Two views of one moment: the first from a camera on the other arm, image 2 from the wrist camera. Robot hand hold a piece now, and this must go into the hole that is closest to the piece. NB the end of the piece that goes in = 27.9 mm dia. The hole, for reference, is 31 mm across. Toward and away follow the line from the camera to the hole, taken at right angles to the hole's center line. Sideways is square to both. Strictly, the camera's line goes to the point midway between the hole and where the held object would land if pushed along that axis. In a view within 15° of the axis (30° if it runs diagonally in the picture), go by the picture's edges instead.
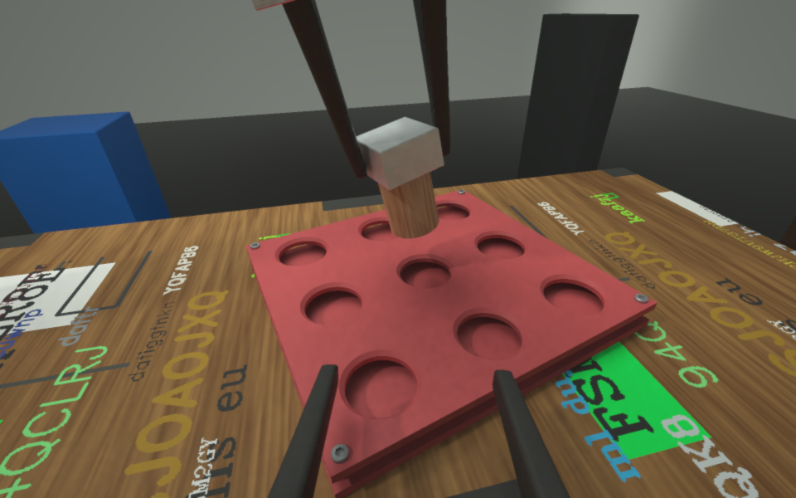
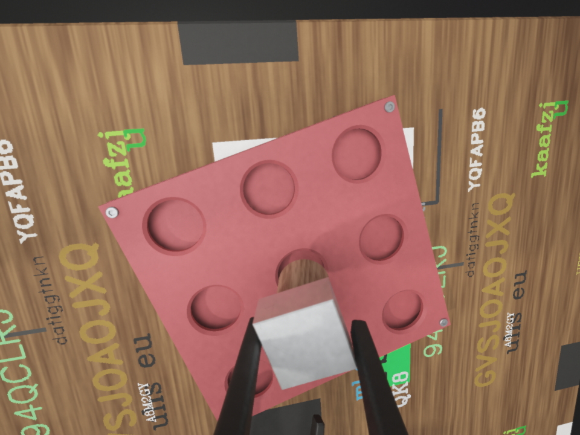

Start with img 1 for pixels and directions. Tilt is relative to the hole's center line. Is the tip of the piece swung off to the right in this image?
Yes.

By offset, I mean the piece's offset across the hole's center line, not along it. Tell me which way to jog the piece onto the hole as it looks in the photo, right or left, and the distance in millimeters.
Right, 6.6 millimeters

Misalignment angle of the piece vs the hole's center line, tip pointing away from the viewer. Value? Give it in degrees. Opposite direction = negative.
4

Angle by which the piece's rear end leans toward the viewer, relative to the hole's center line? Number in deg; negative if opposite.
4

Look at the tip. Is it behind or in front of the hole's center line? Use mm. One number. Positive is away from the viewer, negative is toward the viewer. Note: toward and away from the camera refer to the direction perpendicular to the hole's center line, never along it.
6.0
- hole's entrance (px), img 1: [425, 270]
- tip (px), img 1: [414, 224]
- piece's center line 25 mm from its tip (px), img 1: [405, 185]
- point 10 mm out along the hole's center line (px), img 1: [425, 256]
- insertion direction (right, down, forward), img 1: [0.02, 0.84, 0.54]
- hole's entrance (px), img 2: [302, 274]
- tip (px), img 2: [304, 282]
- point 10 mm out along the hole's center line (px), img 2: [305, 280]
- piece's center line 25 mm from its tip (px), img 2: [304, 307]
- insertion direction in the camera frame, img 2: [-0.19, -0.23, 0.96]
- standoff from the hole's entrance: 27.9 mm
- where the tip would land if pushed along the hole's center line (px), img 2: [294, 264]
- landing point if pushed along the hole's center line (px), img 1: [414, 264]
